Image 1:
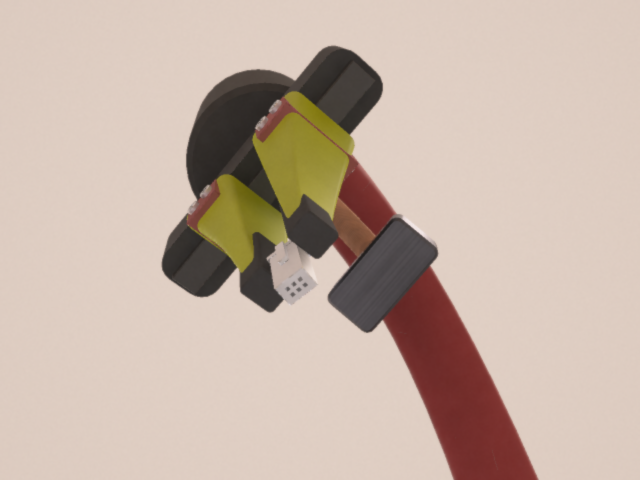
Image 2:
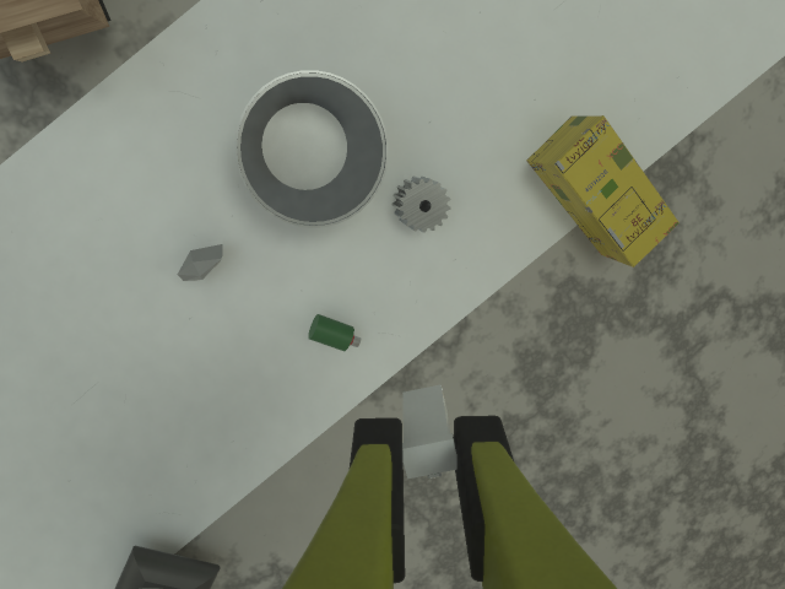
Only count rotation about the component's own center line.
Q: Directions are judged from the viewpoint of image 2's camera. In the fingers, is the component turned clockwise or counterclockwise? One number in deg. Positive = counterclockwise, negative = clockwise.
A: 12
